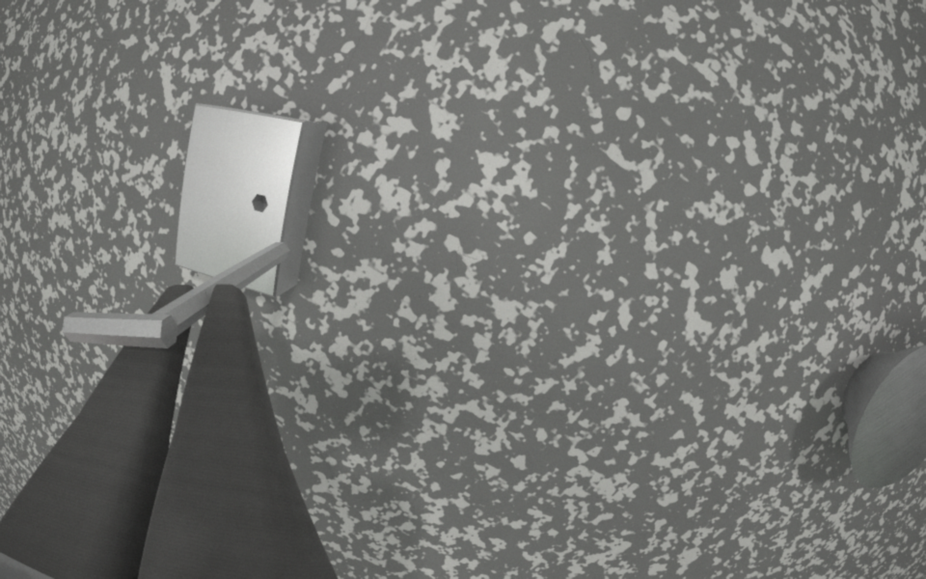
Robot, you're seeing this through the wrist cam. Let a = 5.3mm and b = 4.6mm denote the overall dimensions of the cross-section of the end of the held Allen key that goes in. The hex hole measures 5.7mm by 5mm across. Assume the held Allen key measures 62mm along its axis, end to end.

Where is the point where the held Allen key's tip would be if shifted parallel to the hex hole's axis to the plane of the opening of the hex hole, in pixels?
[294, 244]

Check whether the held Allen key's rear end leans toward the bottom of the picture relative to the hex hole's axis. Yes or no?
Yes

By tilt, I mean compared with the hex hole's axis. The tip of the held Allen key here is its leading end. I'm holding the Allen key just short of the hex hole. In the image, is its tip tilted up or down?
Up

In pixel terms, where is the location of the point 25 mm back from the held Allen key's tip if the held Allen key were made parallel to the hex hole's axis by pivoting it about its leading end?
[231, 271]

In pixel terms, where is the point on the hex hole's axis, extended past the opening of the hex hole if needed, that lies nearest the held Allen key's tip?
[244, 206]

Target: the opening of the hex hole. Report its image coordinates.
[259, 203]

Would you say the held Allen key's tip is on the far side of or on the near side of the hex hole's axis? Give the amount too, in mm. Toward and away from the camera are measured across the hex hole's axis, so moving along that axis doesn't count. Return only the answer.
Near side, 8 mm

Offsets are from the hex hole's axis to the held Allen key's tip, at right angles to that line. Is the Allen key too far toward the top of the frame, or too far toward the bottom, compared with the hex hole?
Too far toward the bottom

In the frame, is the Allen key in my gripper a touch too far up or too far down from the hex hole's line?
down

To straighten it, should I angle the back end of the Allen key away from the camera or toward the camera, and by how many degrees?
Away from the camera, 6 degrees

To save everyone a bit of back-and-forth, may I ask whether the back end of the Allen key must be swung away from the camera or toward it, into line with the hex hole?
Away

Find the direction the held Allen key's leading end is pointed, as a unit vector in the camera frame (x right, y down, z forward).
[0.00, -0.29, 0.96]

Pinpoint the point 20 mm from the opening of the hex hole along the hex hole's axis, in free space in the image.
[221, 211]

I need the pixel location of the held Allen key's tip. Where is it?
[281, 250]

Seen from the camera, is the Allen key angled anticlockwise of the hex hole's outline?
Yes

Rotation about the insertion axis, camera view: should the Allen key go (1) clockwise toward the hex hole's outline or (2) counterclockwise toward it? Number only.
1

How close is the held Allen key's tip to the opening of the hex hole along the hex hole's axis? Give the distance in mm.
9 mm

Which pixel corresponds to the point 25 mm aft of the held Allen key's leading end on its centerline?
[241, 274]
